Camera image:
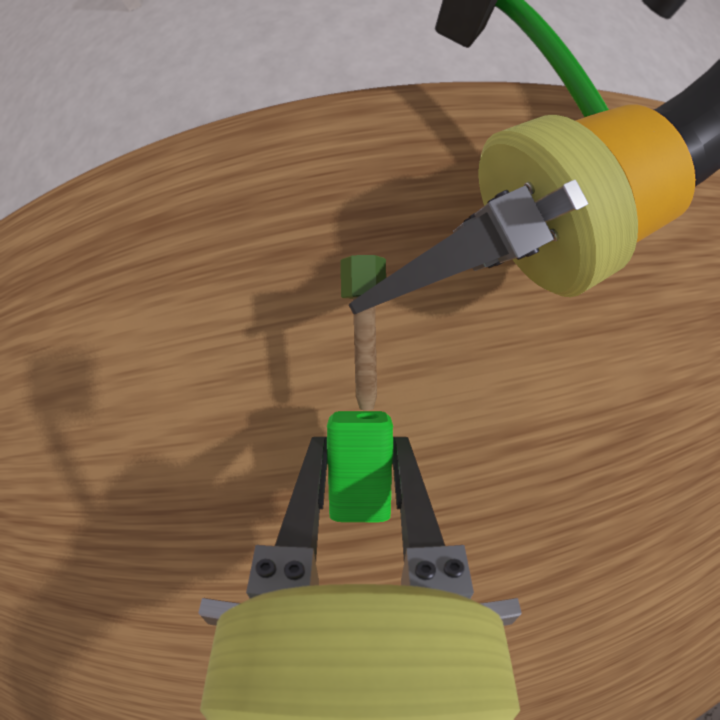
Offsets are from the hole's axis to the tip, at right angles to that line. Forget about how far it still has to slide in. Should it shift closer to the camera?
No

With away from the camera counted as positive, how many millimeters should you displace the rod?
2.7 mm
